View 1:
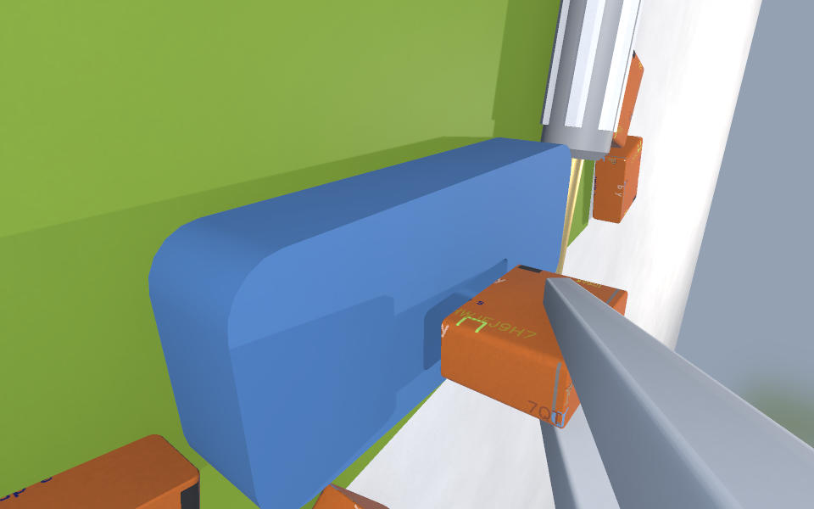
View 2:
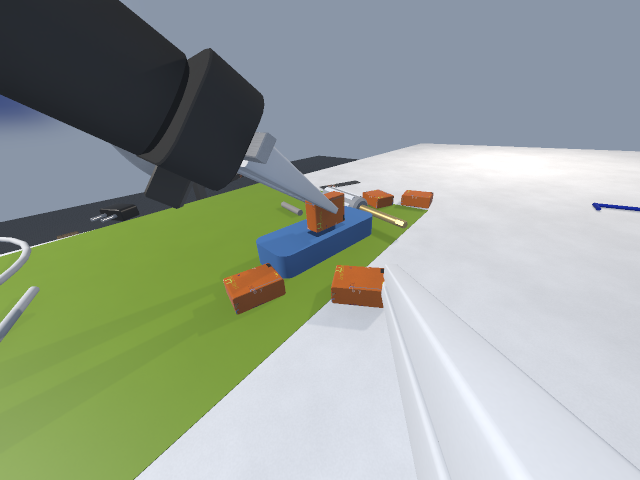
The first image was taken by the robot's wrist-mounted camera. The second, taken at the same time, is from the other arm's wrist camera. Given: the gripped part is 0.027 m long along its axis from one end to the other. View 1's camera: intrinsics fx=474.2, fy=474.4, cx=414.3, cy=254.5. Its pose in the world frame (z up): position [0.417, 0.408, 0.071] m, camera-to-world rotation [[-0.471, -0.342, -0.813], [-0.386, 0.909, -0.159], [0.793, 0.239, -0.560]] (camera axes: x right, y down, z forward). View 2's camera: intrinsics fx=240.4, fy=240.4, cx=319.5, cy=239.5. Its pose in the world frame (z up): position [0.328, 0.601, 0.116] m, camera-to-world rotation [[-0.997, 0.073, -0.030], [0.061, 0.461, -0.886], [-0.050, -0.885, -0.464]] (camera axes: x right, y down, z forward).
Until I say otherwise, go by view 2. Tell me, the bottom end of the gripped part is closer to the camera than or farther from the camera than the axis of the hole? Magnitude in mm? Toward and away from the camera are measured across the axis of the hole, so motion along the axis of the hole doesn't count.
Closer, 0.2 mm

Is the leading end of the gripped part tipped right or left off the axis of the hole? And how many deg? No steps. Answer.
Right, 1°

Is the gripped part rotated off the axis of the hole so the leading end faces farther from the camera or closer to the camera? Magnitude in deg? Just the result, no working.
Closer, 1°

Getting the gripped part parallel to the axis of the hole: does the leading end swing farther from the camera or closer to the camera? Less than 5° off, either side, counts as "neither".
neither
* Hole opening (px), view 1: (469, 309)
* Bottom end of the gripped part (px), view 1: (483, 315)
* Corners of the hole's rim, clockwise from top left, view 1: (423, 313), (508, 256), (503, 306), (423, 373)
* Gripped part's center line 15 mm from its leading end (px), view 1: (544, 335)
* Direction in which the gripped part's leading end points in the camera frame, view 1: [-0.79, -0.22, 0.57]
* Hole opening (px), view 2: (326, 228)
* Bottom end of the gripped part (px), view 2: (326, 224)
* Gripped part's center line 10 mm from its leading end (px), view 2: (326, 214)
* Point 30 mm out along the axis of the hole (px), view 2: (325, 197)
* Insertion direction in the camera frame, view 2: [0.05, 0.88, 0.46]
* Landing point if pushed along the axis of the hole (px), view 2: (326, 228)
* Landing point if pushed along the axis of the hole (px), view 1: (469, 310)
